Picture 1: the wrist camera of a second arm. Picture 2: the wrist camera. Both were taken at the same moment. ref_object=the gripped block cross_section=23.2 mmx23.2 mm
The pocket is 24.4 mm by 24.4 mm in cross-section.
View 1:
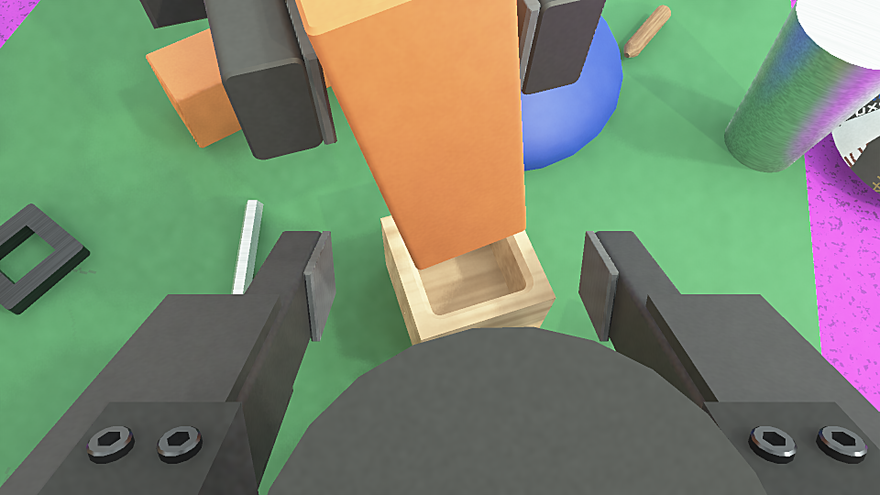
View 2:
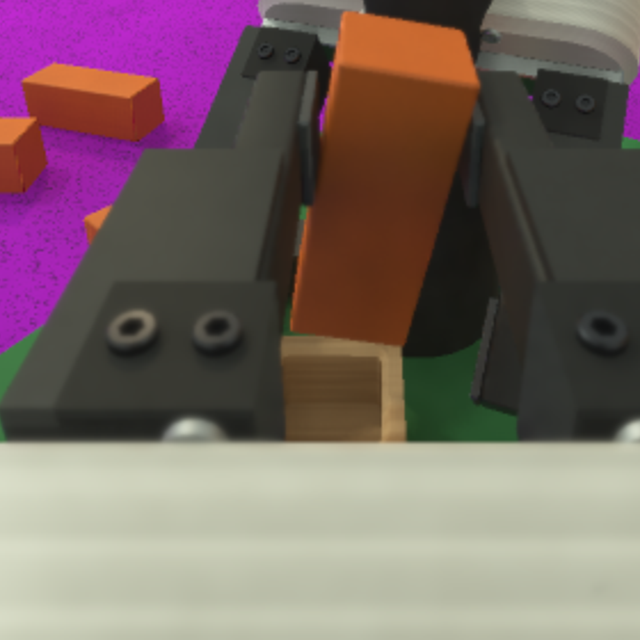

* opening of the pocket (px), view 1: (465, 256)
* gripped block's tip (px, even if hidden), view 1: (453, 204)
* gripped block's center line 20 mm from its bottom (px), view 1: (437, 146)
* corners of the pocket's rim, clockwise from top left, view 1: (404, 229), (493, 204), (529, 285), (434, 315)
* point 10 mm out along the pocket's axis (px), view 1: (468, 237)
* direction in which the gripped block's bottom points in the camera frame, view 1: [0.16, 0.44, 0.88]
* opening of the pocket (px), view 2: (328, 392)
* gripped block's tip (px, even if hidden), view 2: (348, 298)
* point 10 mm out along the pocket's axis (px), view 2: (327, 359)
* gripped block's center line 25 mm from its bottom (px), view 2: (370, 205)
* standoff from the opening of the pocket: 27.1 mm
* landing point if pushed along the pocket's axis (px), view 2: (349, 391)
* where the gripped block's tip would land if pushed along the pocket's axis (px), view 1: (447, 263)
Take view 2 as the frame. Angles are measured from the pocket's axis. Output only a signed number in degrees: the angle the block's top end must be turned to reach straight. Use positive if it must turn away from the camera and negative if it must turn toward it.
3
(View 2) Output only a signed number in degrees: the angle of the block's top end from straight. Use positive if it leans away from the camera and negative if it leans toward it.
-3
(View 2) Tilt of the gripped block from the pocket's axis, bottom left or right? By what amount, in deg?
10° left
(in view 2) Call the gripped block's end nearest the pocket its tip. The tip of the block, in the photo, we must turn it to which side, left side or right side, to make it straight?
right
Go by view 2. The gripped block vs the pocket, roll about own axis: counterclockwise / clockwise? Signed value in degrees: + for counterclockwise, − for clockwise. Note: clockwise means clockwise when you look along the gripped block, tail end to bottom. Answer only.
0
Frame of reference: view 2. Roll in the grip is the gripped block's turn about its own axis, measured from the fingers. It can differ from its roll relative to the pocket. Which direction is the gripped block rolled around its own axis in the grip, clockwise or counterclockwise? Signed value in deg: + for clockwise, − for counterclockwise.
0
